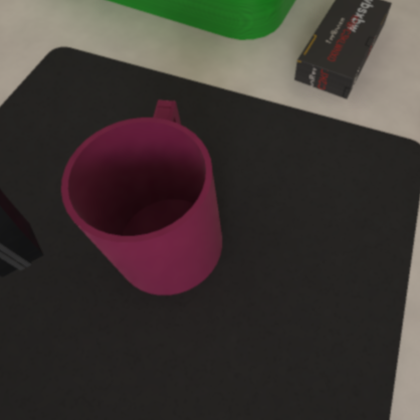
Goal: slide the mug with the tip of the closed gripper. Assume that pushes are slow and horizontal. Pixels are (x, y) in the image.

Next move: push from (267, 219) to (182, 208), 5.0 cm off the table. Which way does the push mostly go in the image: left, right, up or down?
left

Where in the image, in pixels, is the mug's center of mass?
(160, 211)

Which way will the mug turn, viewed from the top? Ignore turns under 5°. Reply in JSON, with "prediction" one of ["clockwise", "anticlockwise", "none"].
{"prediction": "none"}
